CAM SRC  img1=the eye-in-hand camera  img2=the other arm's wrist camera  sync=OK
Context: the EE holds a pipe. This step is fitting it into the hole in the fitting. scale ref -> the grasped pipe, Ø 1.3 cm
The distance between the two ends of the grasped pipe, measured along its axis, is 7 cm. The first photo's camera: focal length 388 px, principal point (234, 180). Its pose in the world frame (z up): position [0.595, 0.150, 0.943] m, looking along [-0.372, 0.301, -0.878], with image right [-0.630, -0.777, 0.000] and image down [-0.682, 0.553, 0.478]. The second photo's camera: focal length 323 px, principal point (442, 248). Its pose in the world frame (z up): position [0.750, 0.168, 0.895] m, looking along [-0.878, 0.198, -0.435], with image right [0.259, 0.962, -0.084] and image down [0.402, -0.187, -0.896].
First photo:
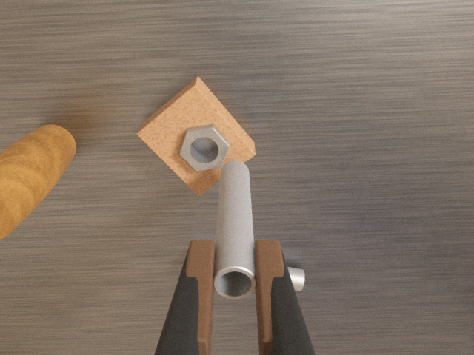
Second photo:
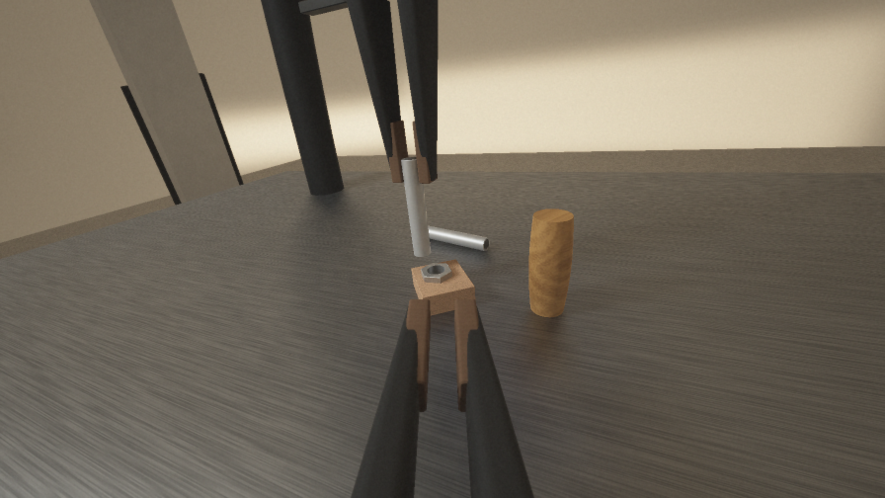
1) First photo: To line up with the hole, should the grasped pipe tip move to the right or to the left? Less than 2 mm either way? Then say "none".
left
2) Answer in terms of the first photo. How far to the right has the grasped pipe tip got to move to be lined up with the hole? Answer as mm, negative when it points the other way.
-14.8
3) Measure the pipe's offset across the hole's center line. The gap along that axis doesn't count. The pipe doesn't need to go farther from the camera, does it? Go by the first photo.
No, it doesn't.
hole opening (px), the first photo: (204, 150)
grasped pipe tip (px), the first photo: (234, 173)
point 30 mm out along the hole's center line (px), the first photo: (198, 181)
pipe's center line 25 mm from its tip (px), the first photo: (234, 202)
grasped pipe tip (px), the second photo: (422, 253)
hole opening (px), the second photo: (436, 269)
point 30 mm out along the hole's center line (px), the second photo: (432, 232)
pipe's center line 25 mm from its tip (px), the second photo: (418, 222)
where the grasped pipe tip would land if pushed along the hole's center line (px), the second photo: (423, 262)
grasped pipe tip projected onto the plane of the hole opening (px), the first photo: (234, 165)
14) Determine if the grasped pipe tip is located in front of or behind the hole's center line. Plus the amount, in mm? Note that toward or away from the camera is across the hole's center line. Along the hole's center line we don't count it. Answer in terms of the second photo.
13.7 mm behind
